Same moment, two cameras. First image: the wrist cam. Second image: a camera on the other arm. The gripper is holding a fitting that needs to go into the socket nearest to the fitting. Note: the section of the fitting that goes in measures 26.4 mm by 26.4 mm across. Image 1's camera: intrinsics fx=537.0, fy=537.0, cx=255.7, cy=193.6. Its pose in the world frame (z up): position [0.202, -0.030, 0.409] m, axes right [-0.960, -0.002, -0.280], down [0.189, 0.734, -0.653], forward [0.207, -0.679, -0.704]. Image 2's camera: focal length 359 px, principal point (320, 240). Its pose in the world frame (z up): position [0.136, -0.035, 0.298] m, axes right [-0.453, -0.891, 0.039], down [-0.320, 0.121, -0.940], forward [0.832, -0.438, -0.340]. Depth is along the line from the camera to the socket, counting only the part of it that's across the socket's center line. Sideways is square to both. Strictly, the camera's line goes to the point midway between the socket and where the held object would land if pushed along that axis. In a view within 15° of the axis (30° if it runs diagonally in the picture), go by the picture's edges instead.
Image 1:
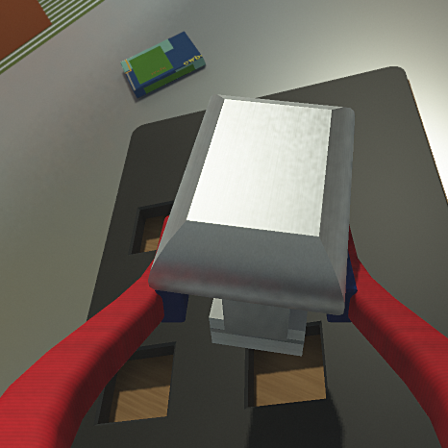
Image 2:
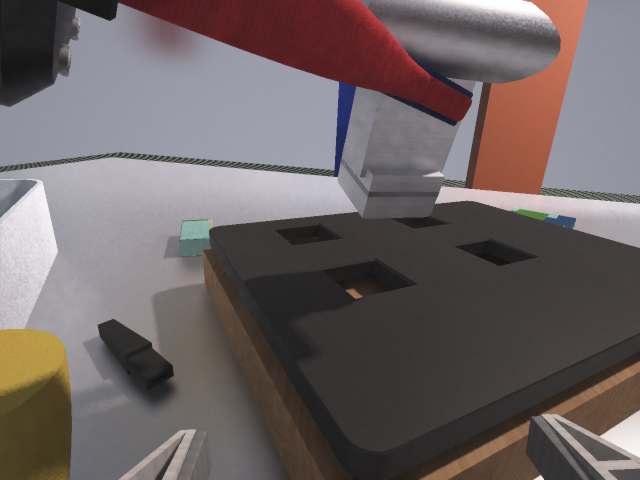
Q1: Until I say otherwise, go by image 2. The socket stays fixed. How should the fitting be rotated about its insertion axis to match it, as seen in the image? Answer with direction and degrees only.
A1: counterclockwise 9 degrees
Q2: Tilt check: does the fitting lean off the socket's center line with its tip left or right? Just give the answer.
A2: left
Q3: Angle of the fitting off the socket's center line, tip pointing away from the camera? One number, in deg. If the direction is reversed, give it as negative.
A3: +14
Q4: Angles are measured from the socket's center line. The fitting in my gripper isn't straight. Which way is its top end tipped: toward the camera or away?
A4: Toward the camera.
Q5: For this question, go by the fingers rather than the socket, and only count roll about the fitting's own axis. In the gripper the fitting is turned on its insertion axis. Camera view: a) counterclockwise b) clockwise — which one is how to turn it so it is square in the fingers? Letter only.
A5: a
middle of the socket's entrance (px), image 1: (284, 363)
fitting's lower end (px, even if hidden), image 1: (263, 311)
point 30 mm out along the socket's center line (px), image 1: (260, 321)
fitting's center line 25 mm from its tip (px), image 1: (264, 265)
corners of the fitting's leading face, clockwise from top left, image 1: (231, 272), (307, 283), (299, 355), (215, 343)
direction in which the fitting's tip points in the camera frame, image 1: [0.00, 0.67, 0.74]
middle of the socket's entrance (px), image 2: (366, 275)
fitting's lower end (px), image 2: (380, 199)
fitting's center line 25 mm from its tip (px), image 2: (399, 134)
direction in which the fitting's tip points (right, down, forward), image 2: [-0.15, 0.81, 0.56]
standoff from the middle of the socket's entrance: 31 mm
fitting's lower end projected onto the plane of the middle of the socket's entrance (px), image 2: (373, 275)
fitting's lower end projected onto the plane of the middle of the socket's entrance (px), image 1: (287, 356)
